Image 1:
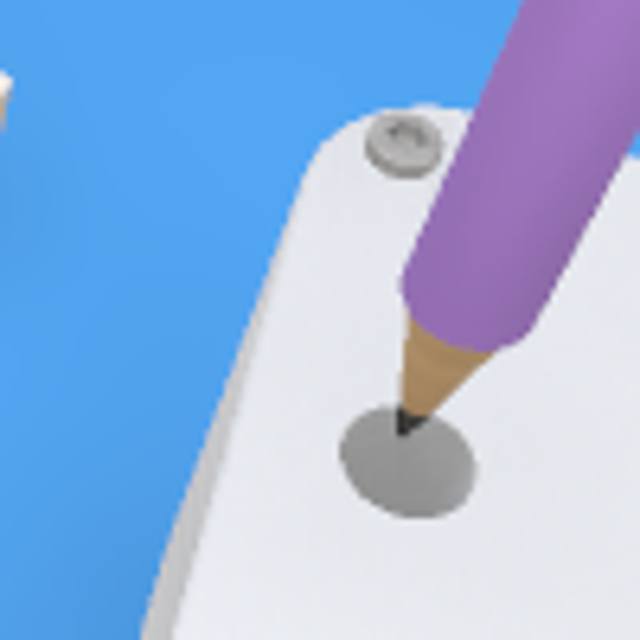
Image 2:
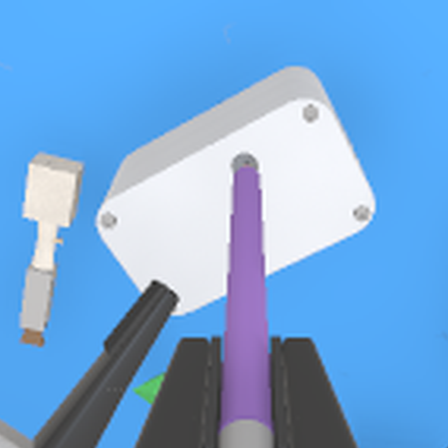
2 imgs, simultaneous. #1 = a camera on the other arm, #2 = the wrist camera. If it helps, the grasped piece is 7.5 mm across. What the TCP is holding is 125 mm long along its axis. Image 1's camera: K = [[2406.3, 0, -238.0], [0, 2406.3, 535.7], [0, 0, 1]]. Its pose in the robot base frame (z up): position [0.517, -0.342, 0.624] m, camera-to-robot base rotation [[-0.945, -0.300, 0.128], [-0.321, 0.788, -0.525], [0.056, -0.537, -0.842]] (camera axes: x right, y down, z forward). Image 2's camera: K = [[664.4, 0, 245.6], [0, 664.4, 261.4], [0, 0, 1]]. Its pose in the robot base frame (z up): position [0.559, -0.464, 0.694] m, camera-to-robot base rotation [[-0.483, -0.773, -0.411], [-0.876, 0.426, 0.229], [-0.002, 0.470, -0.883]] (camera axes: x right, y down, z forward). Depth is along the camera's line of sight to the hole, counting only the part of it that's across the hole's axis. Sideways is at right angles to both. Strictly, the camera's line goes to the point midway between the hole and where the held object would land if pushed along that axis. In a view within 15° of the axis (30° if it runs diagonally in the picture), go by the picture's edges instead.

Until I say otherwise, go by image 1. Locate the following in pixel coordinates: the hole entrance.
(408, 461)
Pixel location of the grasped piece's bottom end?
(403, 432)
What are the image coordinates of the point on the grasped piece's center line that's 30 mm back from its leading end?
(578, 73)
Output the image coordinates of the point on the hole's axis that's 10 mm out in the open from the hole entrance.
(459, 359)
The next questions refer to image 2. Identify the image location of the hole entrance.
(244, 166)
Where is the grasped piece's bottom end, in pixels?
(246, 163)
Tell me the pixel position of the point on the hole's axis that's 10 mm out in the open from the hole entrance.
(244, 178)
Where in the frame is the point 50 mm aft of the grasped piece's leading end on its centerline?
(246, 239)
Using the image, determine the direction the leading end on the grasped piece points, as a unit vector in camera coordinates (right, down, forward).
[0.00, -0.47, 0.88]
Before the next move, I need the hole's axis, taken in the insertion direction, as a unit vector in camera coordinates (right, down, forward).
[0.00, -0.47, 0.88]
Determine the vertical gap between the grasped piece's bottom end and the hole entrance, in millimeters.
1.0 mm
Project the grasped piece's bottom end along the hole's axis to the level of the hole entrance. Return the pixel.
(246, 162)
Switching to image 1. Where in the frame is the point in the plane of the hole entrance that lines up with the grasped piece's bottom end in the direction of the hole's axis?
(398, 442)
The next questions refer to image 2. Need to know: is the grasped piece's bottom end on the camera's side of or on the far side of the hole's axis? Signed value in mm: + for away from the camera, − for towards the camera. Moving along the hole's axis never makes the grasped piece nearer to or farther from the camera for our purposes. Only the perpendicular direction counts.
-1.3
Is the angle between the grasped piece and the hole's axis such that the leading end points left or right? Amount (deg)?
0°
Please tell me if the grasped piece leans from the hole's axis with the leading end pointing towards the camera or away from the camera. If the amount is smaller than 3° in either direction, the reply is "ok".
ok
